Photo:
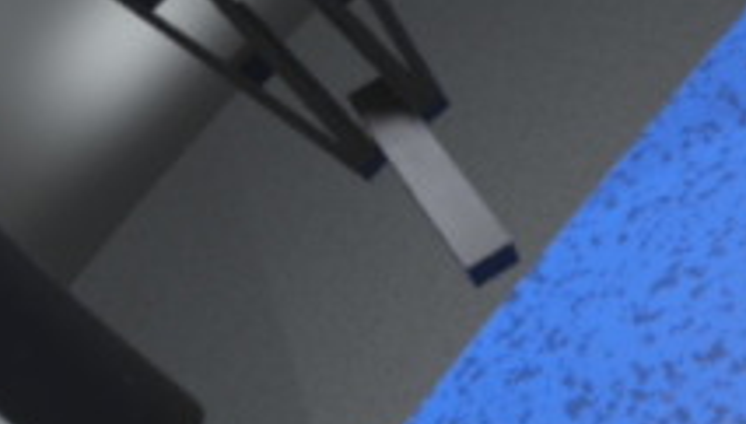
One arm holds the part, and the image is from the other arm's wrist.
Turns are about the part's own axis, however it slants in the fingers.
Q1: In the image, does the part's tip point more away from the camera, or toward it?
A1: toward
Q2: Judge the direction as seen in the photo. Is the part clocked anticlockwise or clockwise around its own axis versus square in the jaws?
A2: clockwise
